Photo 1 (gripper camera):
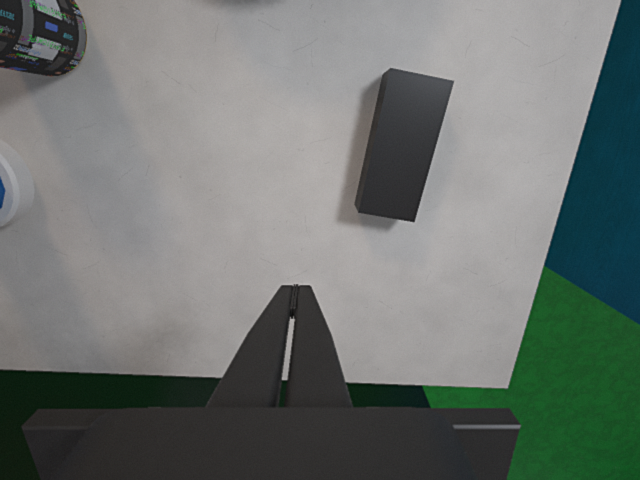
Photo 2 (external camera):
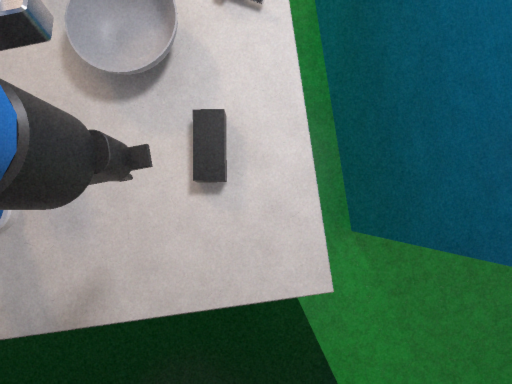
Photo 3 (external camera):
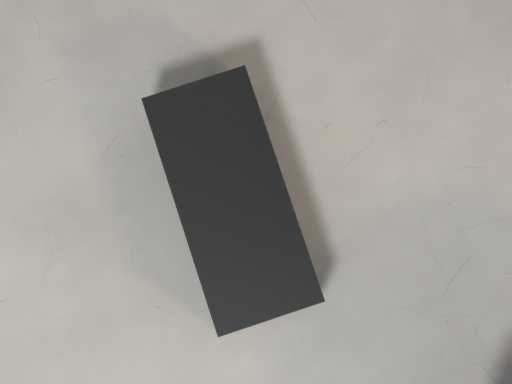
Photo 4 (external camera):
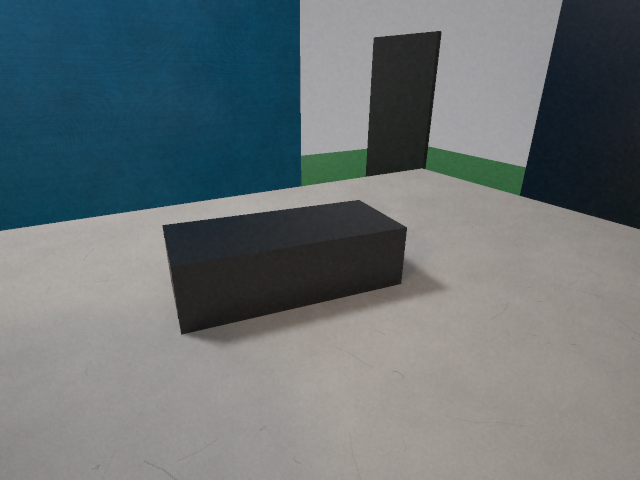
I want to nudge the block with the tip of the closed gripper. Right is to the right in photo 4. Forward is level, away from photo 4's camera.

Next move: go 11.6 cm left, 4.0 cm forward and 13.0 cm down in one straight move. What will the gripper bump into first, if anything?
Nothing
